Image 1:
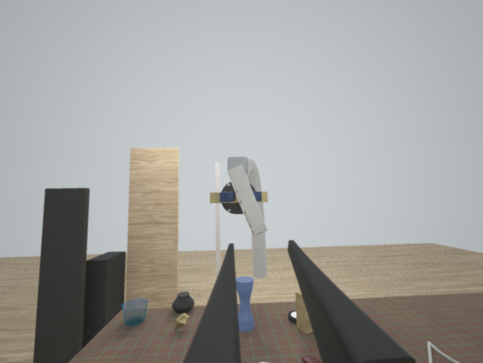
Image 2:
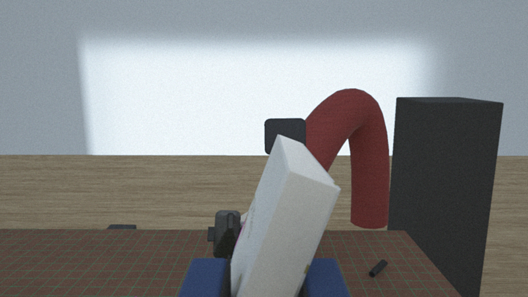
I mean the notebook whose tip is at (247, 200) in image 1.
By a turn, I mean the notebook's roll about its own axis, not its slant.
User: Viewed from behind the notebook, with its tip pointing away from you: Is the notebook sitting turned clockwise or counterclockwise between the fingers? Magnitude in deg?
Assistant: Clockwise, 21°

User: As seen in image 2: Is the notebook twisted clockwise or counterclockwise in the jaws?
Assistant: Clockwise

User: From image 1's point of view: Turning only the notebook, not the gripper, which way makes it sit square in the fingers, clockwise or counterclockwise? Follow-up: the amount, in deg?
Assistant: Clockwise, 21°

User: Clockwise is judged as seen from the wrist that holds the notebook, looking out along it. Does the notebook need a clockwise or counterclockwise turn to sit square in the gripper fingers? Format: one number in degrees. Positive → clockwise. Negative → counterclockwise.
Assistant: -21
